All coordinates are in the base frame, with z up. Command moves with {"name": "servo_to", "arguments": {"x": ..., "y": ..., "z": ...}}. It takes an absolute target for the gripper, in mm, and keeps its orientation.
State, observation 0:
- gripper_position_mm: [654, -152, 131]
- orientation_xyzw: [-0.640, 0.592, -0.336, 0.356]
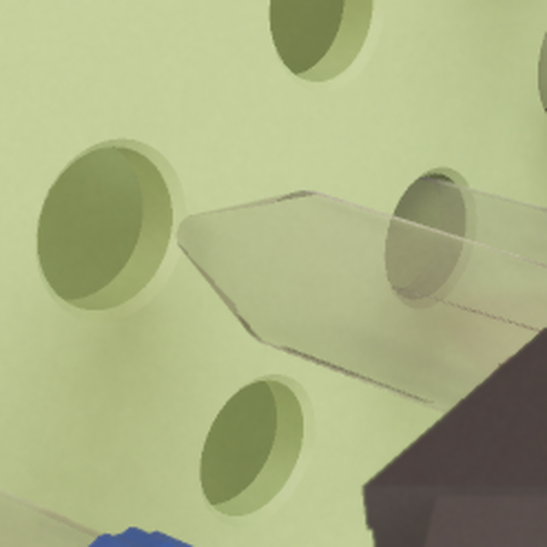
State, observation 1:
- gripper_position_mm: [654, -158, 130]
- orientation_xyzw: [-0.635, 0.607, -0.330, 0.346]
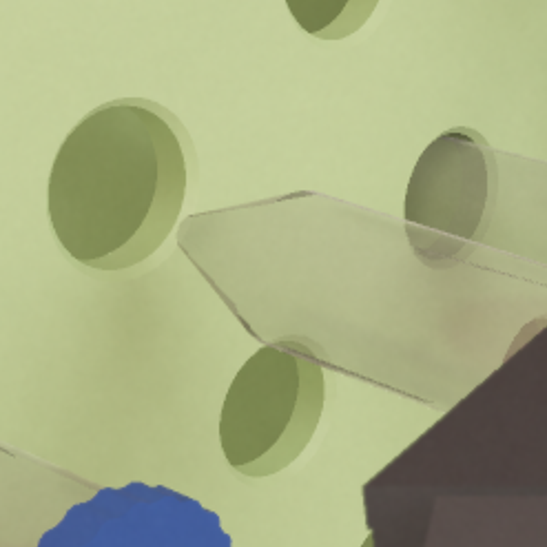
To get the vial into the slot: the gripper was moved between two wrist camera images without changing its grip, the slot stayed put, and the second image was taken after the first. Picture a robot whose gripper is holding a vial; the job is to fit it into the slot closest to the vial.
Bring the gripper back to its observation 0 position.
{"name": "servo_to", "arguments": {"x": 654, "y": -152, "z": 131}}
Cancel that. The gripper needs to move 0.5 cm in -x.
{"name": "servo_to", "arguments": {"x": 649, "y": -158, "z": 130}}
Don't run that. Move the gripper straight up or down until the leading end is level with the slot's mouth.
{"name": "servo_to", "arguments": {"x": 654, "y": -158, "z": 117}}
